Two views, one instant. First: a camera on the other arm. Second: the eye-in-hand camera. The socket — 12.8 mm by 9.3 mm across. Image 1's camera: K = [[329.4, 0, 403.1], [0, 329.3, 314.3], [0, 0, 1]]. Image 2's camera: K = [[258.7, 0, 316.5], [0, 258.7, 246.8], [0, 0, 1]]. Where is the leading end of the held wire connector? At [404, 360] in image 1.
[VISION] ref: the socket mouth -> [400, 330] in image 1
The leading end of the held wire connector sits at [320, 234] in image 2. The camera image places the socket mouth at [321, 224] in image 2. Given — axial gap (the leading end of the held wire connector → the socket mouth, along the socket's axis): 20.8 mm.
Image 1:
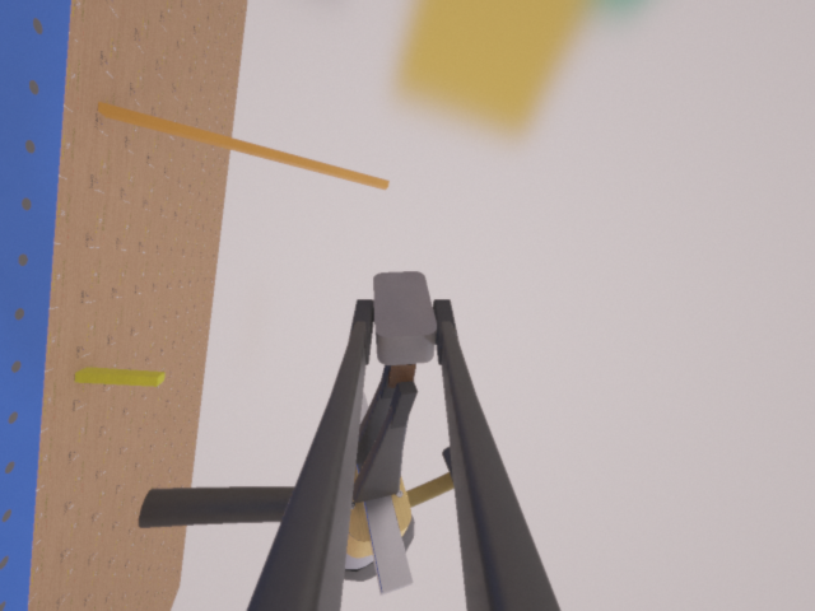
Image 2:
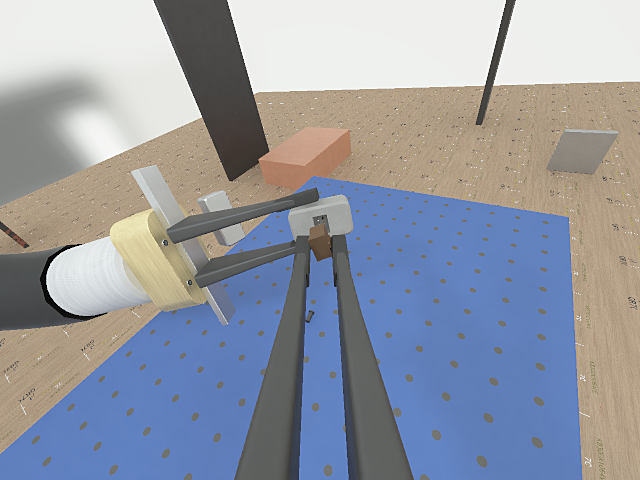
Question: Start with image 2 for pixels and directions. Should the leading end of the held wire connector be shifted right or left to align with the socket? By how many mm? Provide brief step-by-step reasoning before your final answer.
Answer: Leading end at [320, 234], socket at [321, 224]
Gap along the axis ≈ 20.8 mm
Pushed straight in, it lands at [320, 222]
Its miss has a component of 1.1 px left
Scale that way ≈ 1.54 px/mm
Offset = 1.1 / 1.54 = 0.7 mm
Answer: 0.7 mm right

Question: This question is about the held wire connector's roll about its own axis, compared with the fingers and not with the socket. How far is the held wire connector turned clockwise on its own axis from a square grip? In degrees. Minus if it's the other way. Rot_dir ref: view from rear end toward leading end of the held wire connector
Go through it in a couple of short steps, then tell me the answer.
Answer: Across its leading end, its midline runs from [313, 236] to [327, 231]
Square in the fingers, that would run from [313, 234] to [328, 234]
So it's rolled about 20° counterclockwise
Answer: -20

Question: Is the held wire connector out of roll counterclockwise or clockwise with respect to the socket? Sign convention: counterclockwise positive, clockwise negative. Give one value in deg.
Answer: +8

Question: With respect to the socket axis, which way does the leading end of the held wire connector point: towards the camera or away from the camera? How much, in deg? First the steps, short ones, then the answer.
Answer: If it were straight, the held wire connector would be seen about 22° from end-on
It's seen about 27° from end-on
Its rear end leans 27 - 22 = 5° away from the camera, so its leading end points towards the camera
Answer: 5° towards

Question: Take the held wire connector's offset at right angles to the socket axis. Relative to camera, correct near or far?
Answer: Far

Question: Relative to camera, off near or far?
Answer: Near

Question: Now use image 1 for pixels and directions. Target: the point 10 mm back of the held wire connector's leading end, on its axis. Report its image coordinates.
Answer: [402, 374]

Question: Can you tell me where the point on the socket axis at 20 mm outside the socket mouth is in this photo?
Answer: [400, 359]

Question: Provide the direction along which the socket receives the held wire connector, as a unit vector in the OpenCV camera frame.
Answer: [0.01, -0.74, -0.67]

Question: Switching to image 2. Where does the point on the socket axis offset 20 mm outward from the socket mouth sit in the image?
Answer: [321, 236]

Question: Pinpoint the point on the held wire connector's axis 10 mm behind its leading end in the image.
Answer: [320, 242]

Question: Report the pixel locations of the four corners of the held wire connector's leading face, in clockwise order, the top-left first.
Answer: [309, 227], [323, 222], [331, 240], [317, 245]

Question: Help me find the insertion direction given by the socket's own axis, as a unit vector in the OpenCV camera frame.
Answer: [0.01, -0.42, 0.91]

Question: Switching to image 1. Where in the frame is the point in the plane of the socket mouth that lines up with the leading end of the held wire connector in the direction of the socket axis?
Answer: [404, 330]

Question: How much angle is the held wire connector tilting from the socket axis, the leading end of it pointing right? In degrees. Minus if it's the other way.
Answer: +5
